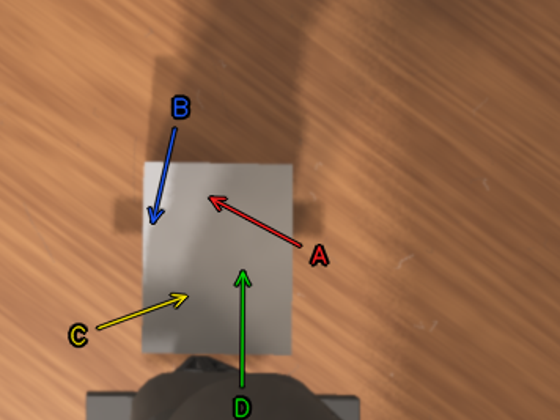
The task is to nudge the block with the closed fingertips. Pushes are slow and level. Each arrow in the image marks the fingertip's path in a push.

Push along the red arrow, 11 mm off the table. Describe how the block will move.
It slides, and turns counterclockwise by about 40° (seen from above).
